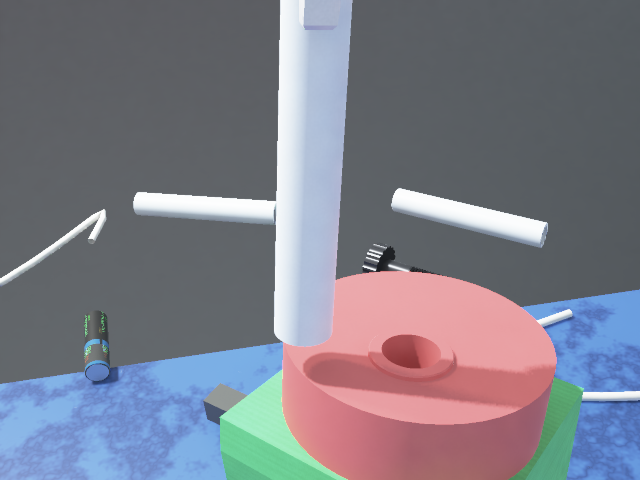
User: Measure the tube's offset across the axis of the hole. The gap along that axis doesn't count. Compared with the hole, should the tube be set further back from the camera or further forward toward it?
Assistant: Further back
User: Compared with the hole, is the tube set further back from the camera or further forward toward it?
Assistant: Further forward
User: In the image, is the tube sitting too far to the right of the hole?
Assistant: No
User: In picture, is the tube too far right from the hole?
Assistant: No
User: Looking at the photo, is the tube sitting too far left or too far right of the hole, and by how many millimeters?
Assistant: Too far left, 34.2 mm
